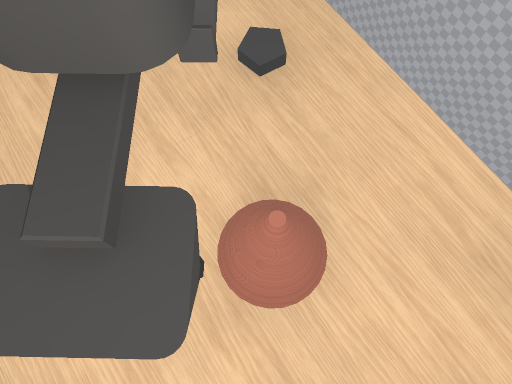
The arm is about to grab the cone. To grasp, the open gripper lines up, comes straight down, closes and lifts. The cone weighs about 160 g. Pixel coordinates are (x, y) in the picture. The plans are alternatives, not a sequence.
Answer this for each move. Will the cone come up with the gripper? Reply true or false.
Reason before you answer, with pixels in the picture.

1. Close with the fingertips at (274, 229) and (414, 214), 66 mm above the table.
Way in: a finger hits the cone at (268, 216).
Answer: false

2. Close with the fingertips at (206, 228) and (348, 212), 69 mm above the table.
Way in: clear.
The fingers overlap it by 20 mm from their tips.
Width at the pads: 25 mm
Once gripped, the pads press on it about 25° from head-on.
Weight: about 160 g
Center of mass: (273, 244), 5 mm horizontally from the middle of where it's gripped
The pads can hold that.
Answer: true

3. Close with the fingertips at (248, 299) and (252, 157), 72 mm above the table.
Way in: clear.
The fingers overlap it by 7 mm from their tips.
They meet a corner or a slope.
That's too steep for friction to hold.
Answer: false

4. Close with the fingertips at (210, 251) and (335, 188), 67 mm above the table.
Way in: clear.
The fingers overlap it by 21 mm from their tips.
Width at the pads: 26 mm
Once gripped, the pads press on it about 25° from head-on.
Weight: about 160 g
Center of mass: (273, 244), 5 mm horizontally from the middle of where it's gripped
The pads can hold that.
Answer: true

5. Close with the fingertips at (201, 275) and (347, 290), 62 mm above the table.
Way in: clear.
Between the pads: nothing. They close 9 mm to the side of it.
Answer: false

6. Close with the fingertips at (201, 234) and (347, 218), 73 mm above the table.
Way in: clear.
The fingers overlap it by 15 mm from their tips.
Width at the pads: 21 mm
Once gripped, the pads press on it about 25° from head-on.
Weight: about 160 g
Center of mass: (273, 244), 0 mm horizontally from the middle of where it's gripped
The pads can hold that.
Answer: true

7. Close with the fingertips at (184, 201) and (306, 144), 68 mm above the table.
Way in: clear.
Between the pads: nothing. They close 20 mm to the side of it.
Answer: false
